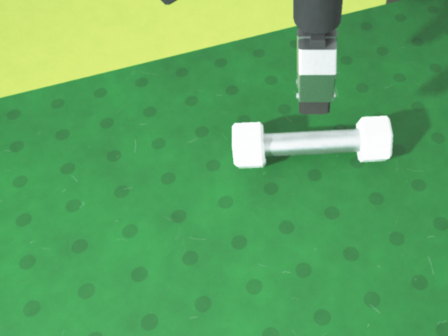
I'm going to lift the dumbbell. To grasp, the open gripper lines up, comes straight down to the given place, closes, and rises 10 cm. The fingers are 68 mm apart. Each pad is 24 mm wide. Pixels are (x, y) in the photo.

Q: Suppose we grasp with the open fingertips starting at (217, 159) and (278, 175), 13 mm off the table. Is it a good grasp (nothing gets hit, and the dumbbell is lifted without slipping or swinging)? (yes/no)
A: no
